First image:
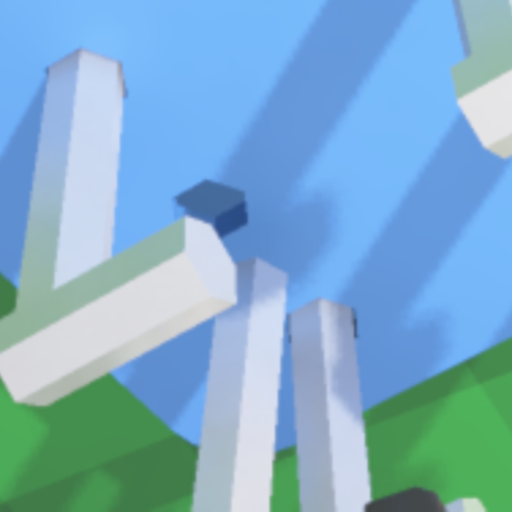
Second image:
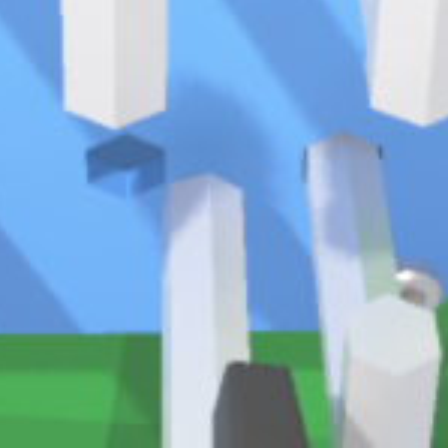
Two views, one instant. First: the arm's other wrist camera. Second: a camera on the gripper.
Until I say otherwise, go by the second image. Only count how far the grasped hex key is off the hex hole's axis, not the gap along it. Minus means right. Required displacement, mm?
6.0 mm
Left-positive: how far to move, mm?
6.0 mm
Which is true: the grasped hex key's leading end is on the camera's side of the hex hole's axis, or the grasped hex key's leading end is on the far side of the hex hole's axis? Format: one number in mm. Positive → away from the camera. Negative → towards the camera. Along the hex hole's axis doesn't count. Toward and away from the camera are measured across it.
-0.2
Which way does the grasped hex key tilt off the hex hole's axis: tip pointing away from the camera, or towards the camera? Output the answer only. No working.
towards
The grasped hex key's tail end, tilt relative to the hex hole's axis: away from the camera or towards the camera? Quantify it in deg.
away, 7°
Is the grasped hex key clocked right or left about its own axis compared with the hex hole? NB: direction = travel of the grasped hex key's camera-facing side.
right
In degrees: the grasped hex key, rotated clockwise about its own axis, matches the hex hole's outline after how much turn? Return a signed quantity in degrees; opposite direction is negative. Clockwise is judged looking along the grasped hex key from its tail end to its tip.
-10
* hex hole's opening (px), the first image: (210, 210)
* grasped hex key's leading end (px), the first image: (253, 279)
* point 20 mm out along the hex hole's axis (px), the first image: (210, 390)
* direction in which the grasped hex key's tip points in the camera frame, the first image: [0.06, -0.56, 0.83]
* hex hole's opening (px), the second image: (125, 166)
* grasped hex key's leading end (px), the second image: (201, 195)
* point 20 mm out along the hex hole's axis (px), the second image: (122, 367)
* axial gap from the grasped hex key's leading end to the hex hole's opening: 3.5 mm
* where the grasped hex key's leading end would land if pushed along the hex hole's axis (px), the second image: (200, 163)
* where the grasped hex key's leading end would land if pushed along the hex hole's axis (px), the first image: (252, 250)
